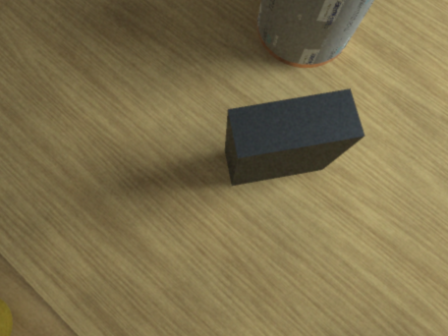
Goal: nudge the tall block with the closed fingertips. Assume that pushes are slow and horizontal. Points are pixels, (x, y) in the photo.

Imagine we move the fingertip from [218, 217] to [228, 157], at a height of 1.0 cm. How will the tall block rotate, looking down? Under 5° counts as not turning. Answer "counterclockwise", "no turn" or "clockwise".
clockwise
